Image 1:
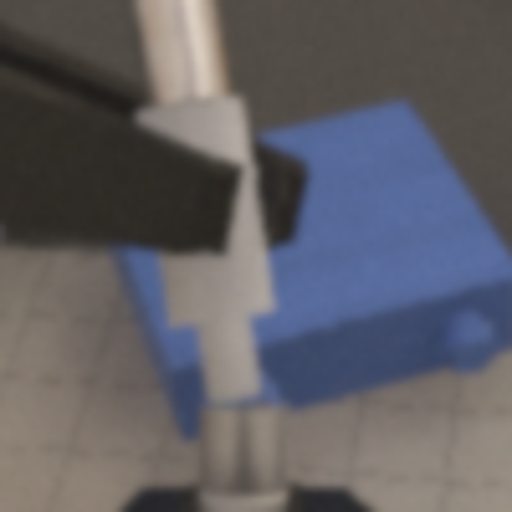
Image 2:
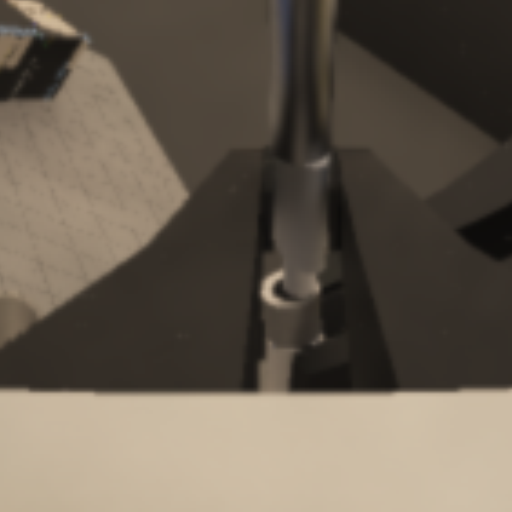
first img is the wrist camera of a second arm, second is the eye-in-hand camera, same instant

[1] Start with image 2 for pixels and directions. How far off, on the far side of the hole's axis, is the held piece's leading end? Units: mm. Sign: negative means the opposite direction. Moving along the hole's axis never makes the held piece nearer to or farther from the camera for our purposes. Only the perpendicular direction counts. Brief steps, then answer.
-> Image 2: tip at (299, 284), hole at (290, 288)
Image 1: tip at (235, 397), hole at (243, 404)
Let g be the gap along the axis, d the offset away from image 2's camera, and s the offset to the right in image 2
s ≈ 1.6 mm
In image 2 it looks 0.5 mm out along the axis: 0.75 g + 0.66 d = 0.5
In image 1 it looks 0.7 mm out along the axis: 0.99 g - 0.05 d - 0.09 s = 0.7
Solving: g = 0.8 mm, d = -0.2 mm
Final answer: -0.2
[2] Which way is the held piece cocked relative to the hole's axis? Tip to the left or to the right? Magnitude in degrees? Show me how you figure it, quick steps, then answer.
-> Tip at (299, 284)
50 mm back along its center line: (301, 43)
If it were straight, that would be at (282, 14)
The difference has a component of 16.4 px to the right
At about 7.29 px/mm, that's 16.4 / 7.29 = 2.2 mm
Its tail end leans asin(2.2 / 50) = 3° that way, so its tip points to the left
Final answer: 3 deg left
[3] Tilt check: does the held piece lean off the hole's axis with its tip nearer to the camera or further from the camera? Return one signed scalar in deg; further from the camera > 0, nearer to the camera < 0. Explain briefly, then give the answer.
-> Tip at (299, 284)
50 mm back along its center line: (301, 43)
If it were straight, that would be at (282, 14)
The difference has a component of 25.9 px nearer to the camera
At about 3.42 px/mm, that's 25.9 / 3.42 = 7.6 mm
Its tail end leans asin(7.6 / 50) = 9° that way, so its tip points further from the camera
Final answer: 9
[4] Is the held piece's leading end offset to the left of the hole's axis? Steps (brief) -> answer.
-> Tip at (299, 284), hole at (290, 288)
Gap along the axis ≈ 0.9 mm
Pushed straight in, it lands at (299, 288)
Its miss has a component of 9.7 px to the right
Scale that way ≈ 6.02 px/mm
Offset = 9.7 / 6.02 = 1.6 mm
Final answer: no
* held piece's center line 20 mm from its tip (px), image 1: (205, 212)
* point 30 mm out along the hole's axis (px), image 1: (242, 124)
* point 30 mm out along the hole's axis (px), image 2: (279, 138)
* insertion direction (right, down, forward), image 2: [0.06, 0.84, 0.54]
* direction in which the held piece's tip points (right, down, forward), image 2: [0.00, 0.75, 0.66]
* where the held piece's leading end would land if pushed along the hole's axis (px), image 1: (235, 405)
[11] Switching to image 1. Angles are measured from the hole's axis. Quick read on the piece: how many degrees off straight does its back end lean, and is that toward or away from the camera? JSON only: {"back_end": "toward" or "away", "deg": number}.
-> {"back_end": "away", "deg": 2}
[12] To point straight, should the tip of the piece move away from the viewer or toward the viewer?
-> away
